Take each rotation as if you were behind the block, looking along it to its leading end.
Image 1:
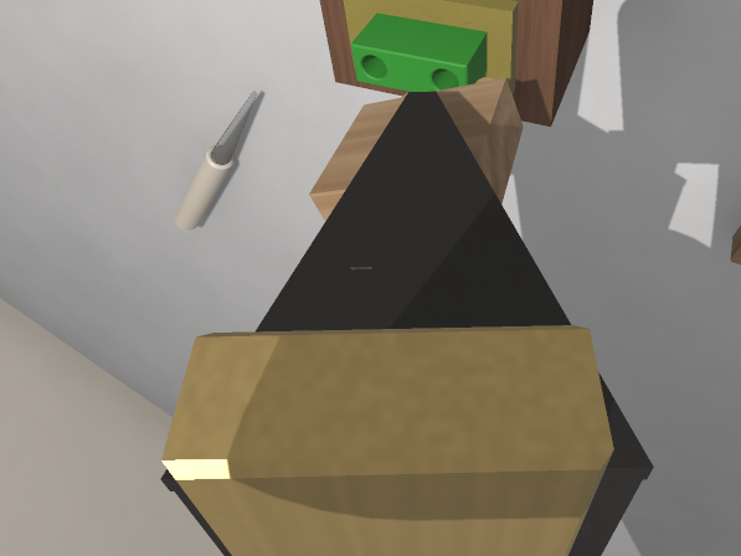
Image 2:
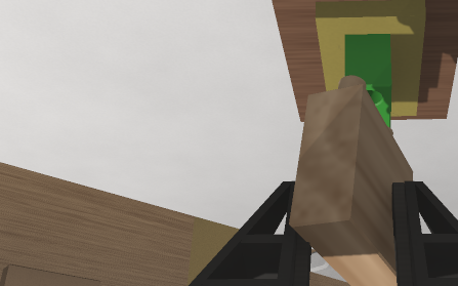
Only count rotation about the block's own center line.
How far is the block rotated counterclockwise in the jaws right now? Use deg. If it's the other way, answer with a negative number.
22
